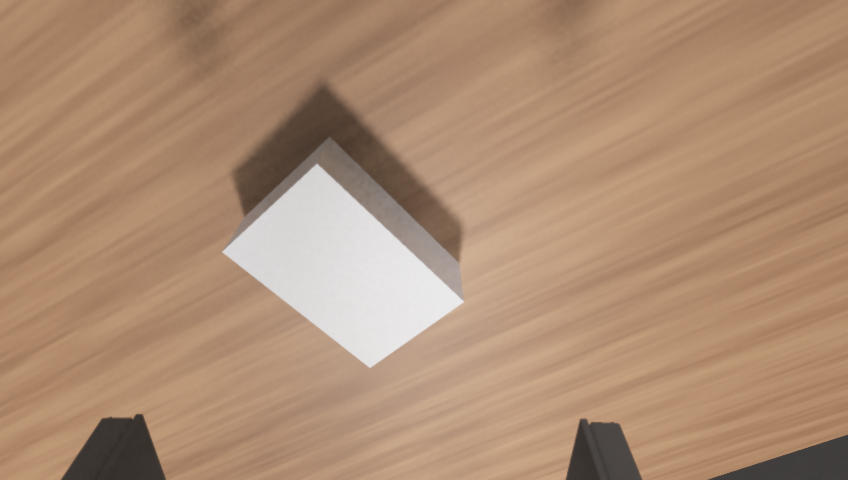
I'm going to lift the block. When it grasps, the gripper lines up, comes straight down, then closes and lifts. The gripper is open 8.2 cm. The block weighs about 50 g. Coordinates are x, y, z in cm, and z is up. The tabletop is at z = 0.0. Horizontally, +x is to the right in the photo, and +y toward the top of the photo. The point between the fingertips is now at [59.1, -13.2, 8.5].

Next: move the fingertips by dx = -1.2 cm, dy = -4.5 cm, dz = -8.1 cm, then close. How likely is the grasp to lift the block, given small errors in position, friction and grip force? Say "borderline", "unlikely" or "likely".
unlikely
